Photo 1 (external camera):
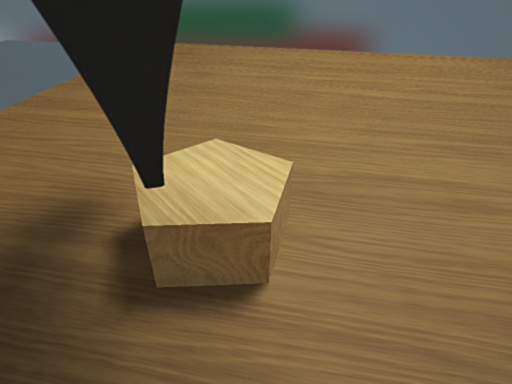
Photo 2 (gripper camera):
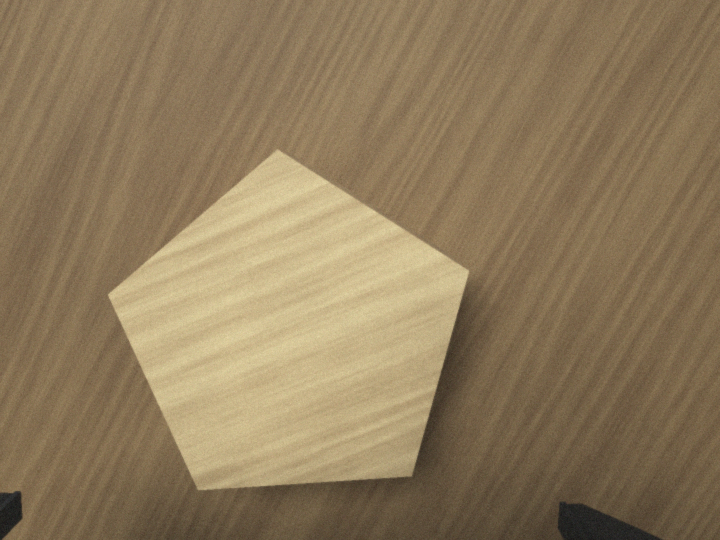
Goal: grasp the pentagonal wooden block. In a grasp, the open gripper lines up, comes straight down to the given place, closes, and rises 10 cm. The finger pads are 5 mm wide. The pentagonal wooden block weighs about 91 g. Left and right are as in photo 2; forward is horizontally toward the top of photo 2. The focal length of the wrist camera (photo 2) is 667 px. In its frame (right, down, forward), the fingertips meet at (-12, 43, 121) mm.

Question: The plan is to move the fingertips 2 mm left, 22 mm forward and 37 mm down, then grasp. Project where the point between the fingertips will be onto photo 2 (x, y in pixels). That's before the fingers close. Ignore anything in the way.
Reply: (297, 340)

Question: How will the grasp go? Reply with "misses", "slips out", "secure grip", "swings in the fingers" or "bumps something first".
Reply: secure grip

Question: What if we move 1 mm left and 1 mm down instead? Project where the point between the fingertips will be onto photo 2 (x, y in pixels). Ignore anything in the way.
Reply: (284, 507)

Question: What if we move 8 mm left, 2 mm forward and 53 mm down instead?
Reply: (279, 400)

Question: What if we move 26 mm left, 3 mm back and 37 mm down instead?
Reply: (197, 446)

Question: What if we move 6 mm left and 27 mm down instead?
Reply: (277, 449)
